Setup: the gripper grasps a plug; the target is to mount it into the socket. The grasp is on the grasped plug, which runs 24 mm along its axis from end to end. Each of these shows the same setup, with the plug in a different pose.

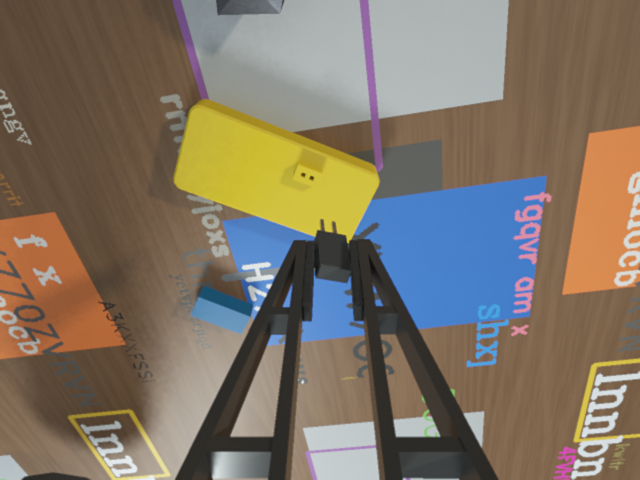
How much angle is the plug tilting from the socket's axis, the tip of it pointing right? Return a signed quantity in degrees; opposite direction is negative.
-4
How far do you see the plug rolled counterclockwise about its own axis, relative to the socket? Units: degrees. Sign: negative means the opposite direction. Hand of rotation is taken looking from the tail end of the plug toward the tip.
+8
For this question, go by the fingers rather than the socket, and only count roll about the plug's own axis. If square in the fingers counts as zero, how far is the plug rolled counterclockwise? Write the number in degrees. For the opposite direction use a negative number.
-16
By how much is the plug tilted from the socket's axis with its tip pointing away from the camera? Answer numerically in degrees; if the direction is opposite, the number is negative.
-3
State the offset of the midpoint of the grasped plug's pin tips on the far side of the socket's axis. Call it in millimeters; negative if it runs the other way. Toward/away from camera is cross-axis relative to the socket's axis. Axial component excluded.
-4.3
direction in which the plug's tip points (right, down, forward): [-0.05, -0.56, 0.83]

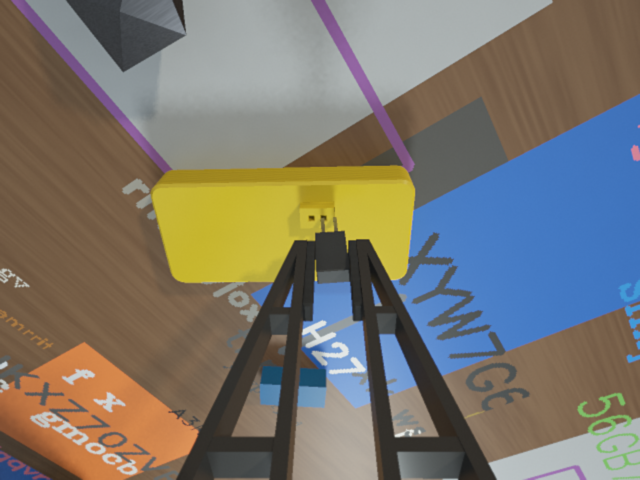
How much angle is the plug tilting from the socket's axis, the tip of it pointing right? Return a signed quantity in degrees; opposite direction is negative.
-3
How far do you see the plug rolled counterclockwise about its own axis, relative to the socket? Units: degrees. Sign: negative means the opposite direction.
+2
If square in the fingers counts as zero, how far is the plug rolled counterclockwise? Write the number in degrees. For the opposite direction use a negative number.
+2
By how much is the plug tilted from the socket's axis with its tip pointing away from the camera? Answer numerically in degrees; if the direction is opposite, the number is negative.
-6
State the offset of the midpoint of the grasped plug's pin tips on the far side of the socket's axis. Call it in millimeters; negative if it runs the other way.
-0.1
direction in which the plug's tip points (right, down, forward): [-0.03, -0.62, 0.79]

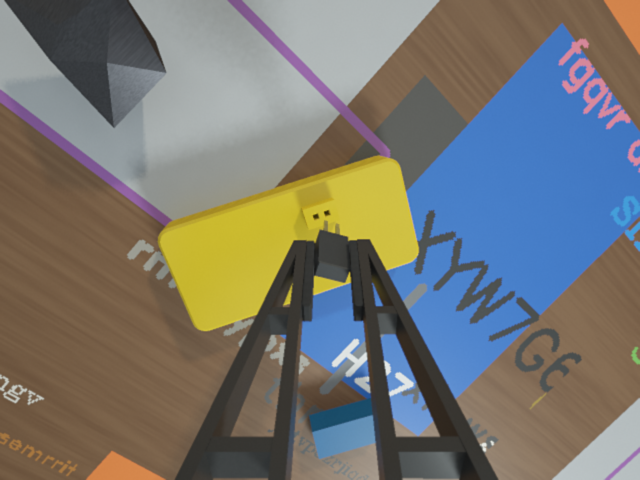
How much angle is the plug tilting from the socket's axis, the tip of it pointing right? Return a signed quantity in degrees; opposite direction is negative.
+10
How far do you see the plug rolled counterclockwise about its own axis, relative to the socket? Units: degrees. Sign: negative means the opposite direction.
-31
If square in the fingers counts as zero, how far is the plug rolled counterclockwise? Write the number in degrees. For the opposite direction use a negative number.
-18
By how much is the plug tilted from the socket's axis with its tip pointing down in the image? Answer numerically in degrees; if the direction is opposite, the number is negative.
-15
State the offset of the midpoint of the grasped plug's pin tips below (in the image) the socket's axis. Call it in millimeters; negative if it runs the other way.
+1.4
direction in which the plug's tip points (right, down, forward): [0.02, -0.52, 0.85]

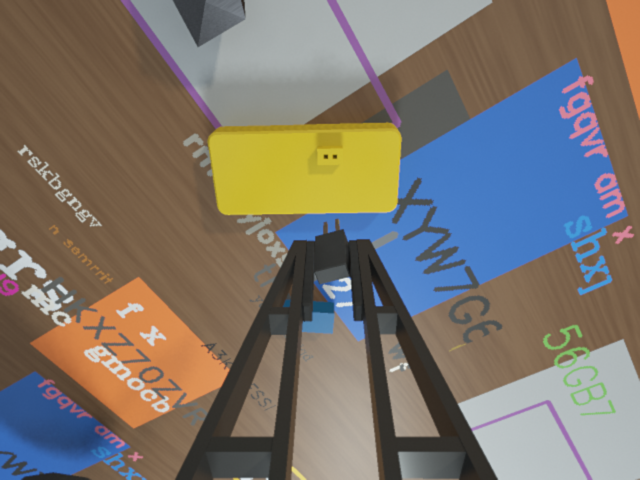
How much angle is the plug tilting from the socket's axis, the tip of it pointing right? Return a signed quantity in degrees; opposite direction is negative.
0
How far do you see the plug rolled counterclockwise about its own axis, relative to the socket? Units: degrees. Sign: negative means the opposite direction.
+16
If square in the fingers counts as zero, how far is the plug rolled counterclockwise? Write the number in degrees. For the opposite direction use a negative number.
+16
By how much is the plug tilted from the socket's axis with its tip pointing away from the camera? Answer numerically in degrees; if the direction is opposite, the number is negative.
-6
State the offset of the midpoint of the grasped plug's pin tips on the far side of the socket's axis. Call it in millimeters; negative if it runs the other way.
+4.1
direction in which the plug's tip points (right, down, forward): [0.01, -0.56, 0.83]

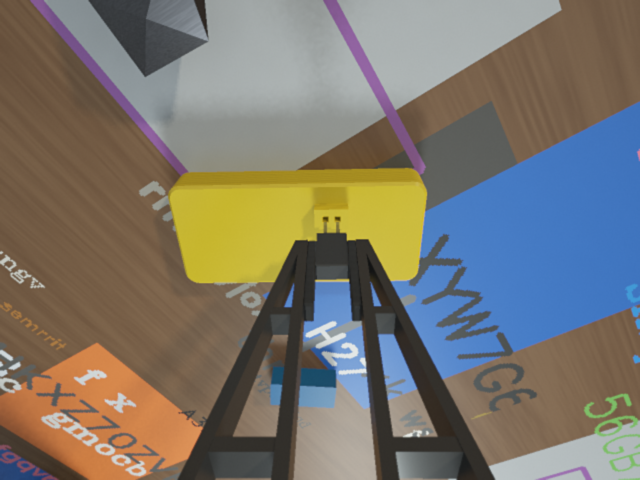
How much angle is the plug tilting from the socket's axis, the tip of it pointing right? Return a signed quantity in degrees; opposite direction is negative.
0
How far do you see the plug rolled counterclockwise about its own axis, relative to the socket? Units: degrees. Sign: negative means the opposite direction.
0
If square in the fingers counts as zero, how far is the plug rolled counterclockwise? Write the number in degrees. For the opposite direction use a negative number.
0
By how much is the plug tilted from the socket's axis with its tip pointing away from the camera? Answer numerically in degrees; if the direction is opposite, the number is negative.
0
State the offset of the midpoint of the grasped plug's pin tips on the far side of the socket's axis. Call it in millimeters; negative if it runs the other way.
0.0
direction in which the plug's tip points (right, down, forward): [0.02, -0.52, 0.85]

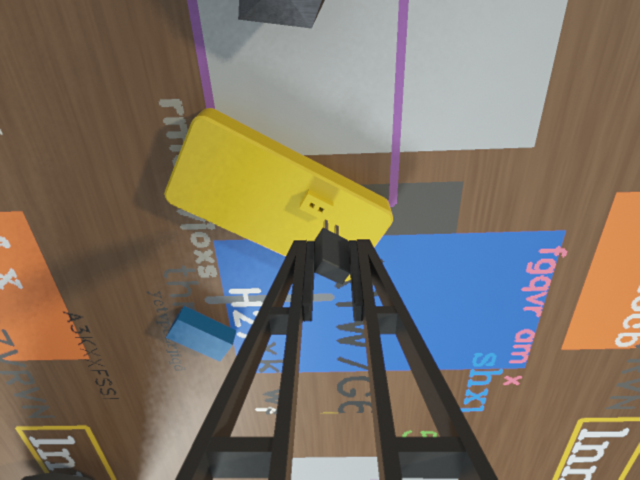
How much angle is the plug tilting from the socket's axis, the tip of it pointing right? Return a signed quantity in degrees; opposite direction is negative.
0
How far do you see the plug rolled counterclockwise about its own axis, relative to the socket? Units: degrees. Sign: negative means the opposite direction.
-1
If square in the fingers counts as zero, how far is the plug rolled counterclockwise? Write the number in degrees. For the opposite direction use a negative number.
-31
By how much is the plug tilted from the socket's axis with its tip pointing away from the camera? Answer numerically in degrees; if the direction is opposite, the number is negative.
0
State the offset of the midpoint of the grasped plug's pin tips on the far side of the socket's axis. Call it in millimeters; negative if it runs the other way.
-6.8
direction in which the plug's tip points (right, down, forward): [0.01, -0.52, 0.86]

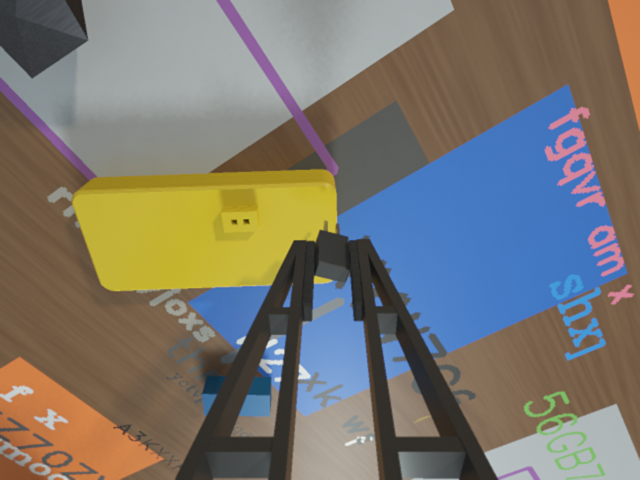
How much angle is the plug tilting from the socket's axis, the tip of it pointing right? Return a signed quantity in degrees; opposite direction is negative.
+2
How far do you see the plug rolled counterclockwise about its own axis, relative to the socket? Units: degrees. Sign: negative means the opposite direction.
-17
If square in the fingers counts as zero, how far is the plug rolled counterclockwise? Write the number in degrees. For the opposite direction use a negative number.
-17
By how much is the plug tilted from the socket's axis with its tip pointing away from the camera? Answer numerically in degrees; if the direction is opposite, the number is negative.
-2
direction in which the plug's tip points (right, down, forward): [0.02, -0.52, 0.85]
